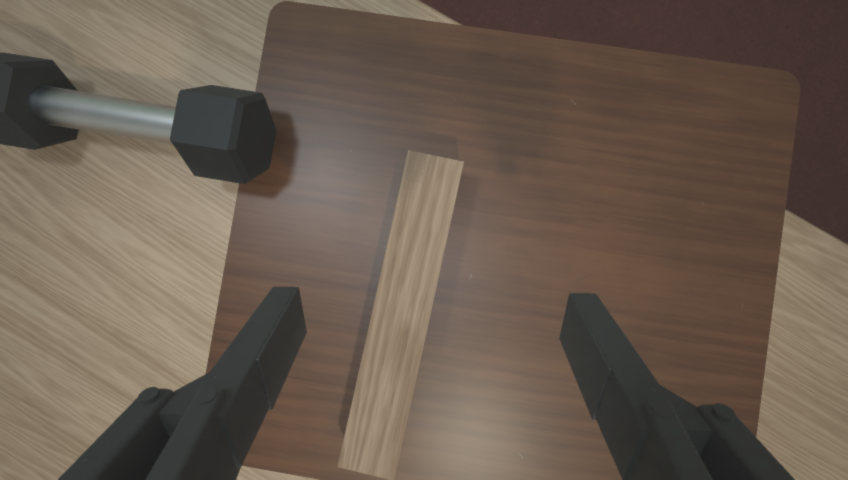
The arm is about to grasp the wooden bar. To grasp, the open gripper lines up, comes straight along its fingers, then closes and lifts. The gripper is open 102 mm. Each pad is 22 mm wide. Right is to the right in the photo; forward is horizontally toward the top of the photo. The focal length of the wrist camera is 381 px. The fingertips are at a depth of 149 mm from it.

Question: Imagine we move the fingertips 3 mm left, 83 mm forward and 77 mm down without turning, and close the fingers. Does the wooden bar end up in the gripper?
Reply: No.

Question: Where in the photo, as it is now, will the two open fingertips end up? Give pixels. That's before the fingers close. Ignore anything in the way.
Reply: (342, 153) and (512, 155)

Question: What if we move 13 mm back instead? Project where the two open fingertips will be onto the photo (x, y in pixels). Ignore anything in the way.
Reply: (303, 343) and (565, 349)

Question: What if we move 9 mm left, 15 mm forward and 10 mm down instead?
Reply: (291, 271) and (533, 276)

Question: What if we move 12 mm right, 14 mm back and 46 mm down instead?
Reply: (356, 323) and (556, 328)
